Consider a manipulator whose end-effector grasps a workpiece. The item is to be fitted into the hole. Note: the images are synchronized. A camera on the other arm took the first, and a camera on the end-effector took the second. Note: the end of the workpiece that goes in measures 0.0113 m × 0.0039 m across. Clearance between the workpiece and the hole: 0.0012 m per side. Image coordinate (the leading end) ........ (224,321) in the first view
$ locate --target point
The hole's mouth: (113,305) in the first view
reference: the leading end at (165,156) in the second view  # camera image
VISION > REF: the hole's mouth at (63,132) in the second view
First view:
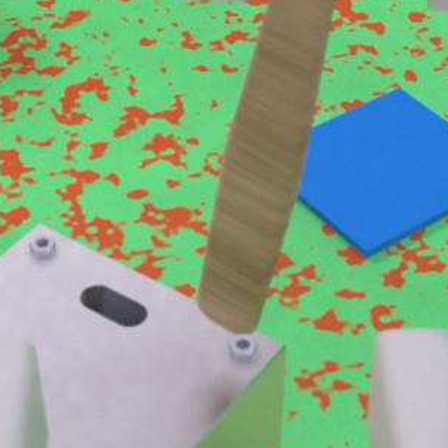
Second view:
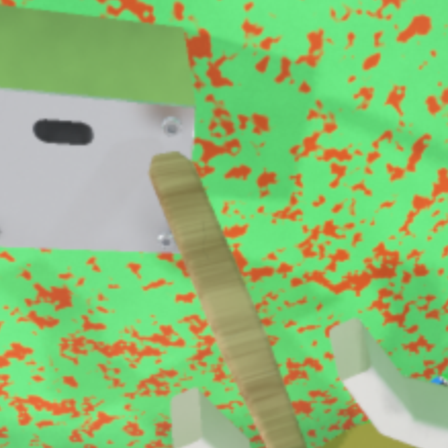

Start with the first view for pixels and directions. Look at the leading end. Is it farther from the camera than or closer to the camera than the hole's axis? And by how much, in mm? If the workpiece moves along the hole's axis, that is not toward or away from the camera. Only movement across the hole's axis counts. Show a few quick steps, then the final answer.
The first view: leading end at (224,321), hole at (113,305)
The second view: leading end at (165,156), hole at (63,132)
Let g be the gap along the axis, d the offset away from the first view's camera, and s the offset to the right in the first view
s ≈ 19.1 mm
In the first view it looks -4.0 mm out along the axis: 0.7 g + 0.71 d - 0.04 s = -4.0
In the second view it looks 2.1 mm out along the axis: 0.55 g - 0.63 d - 0.55 s = 2.1
Solving: g = 8.3 mm, d = -12.8 mm
Answer: 12.8 mm closer
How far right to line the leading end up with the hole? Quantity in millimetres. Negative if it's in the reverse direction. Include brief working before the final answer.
Leading end at (224,321), hole at (113,305)
Gap along the axis ≈ 8.4 mm
Pushed straight in, it lands at (224,355)
Its miss has a component of 109.2 px right
Scale that way ≈ 5.72 px/mm
Offset = 109.2 / 5.72 = 19.1 mm
Answer: -19.1
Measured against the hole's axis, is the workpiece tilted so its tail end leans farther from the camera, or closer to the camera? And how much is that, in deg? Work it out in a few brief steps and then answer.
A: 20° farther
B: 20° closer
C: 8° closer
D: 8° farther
If it were straight, the workpiece would be seen about 44° from end-on
It's seen about 24° from end-on
Its tail end leans 44 - 24 = 20° closer to the camera, so its leading end points farther from the camera
Answer: B
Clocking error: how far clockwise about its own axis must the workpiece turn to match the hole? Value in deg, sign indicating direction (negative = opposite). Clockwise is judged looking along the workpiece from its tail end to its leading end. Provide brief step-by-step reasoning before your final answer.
Across its leading end, its midline runs from (207,311) to (242,331)
Matched to the hole, that would run from (208,310) to (241,333)
So it's rolled about 5° counterclockwise
Answer: 5
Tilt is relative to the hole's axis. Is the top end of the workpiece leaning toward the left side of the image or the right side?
Right side
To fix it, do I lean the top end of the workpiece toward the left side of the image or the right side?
Left side
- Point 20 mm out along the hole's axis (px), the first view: (107,222)
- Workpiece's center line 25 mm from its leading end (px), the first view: (240,255)
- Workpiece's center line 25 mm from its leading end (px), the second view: (201,241)
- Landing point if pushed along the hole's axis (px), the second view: (163,135)
